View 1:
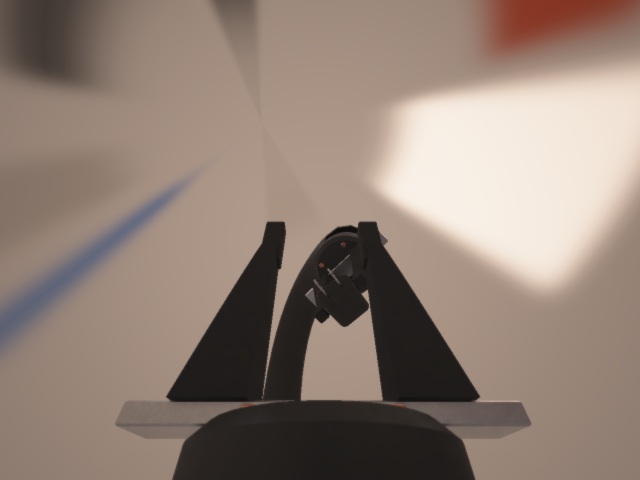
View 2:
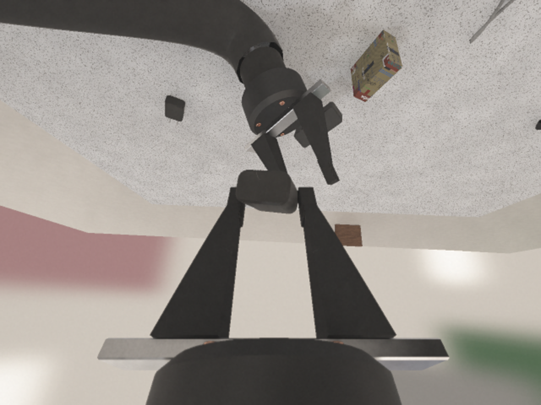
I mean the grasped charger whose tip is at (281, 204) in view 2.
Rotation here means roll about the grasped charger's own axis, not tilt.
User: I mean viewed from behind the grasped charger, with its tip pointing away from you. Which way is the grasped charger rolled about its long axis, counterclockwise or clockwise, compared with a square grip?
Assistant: Clockwise
